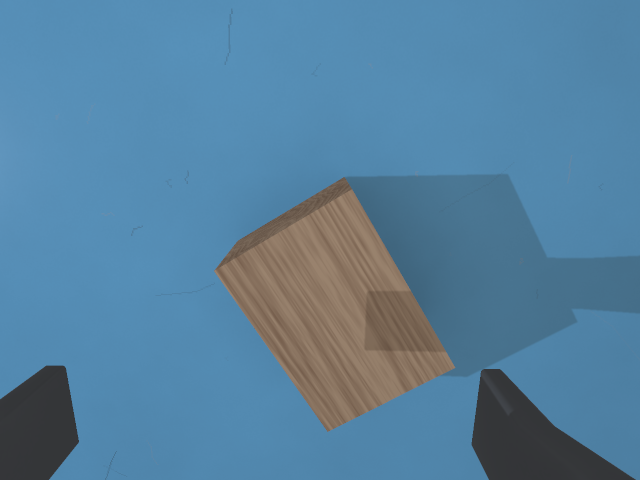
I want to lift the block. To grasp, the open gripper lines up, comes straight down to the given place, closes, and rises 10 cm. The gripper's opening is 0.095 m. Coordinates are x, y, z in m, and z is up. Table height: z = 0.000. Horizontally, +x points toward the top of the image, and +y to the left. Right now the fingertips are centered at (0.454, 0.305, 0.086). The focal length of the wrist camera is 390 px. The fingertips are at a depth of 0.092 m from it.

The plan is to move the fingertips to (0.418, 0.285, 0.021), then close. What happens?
It slips out as the fingers close.

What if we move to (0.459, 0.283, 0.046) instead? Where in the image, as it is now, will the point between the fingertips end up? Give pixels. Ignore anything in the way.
(353, 314)

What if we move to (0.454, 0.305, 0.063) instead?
(283, 355)

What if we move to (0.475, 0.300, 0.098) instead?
(291, 355)

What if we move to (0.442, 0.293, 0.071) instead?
(325, 406)

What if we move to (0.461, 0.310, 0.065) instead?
(264, 335)

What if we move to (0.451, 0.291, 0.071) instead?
(332, 378)

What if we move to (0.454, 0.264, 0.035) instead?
(401, 312)
